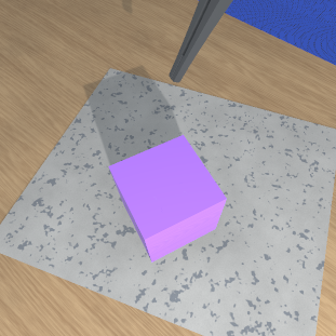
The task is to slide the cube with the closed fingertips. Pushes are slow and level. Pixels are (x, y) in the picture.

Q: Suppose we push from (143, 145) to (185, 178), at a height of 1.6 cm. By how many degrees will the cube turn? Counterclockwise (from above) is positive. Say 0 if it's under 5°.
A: -19
